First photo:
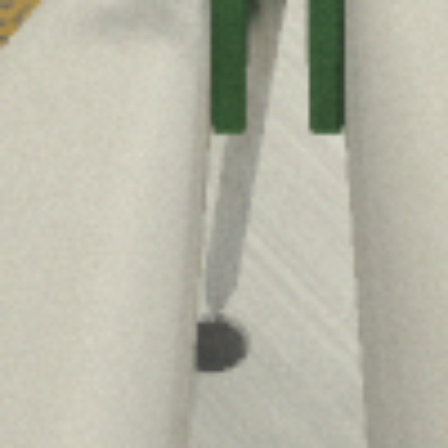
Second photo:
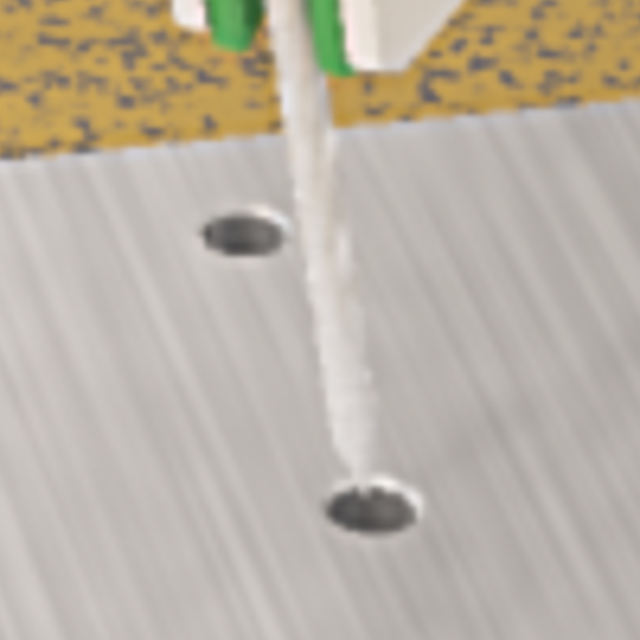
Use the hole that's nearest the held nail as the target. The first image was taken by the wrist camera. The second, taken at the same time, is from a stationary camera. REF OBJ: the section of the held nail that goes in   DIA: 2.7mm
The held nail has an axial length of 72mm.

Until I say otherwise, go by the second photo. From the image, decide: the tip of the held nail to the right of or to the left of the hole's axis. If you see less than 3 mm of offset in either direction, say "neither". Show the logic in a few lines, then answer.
Tip at (364, 495), hole at (372, 505)
Gap along the axis ≈ 1.4 mm
Pushed straight in, it lands at (363, 514)
Its miss has a component of 8.0 px to the left
Scale that way ≈ 16.76 px/mm
Offset = 8.0 / 16.76 = 0.5 mm
Answer: neither

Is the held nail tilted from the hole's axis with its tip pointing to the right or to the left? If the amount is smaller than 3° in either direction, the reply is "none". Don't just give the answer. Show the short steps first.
Tip at (364, 495)
30 mm back along its center line: (299, 62)
If it were straight, that would be at (384, 52)
The difference has a component of 84.0 px to the left
At about 17.62 px/mm, that's 84.0 / 17.62 = 4.8 mm
Its back end leans asin(4.8 / 30) = 9° that way, so its tip points to the right
Answer: Right

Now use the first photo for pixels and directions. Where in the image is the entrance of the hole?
(212, 342)

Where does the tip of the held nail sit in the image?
(213, 320)

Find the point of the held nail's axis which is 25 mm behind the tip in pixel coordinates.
(254, 79)

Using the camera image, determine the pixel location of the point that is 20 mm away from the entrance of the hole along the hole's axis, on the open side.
(207, 168)

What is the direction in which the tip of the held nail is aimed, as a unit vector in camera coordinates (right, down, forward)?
[-0.14, 0.83, 0.54]

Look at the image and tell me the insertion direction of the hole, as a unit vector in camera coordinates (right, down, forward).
[0.00, 0.79, 0.62]

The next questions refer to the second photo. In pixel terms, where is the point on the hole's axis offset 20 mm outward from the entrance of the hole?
(385, 215)

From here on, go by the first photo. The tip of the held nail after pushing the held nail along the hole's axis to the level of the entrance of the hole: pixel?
(213, 331)

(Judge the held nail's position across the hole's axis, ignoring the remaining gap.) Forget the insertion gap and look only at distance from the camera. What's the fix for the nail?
Move it toward the camera.

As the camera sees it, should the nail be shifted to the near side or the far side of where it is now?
the near side

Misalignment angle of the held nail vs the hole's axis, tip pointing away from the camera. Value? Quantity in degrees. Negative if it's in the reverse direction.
-5

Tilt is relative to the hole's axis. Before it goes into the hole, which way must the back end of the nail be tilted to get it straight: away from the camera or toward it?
The back end must be tilted 5° toward the camera.
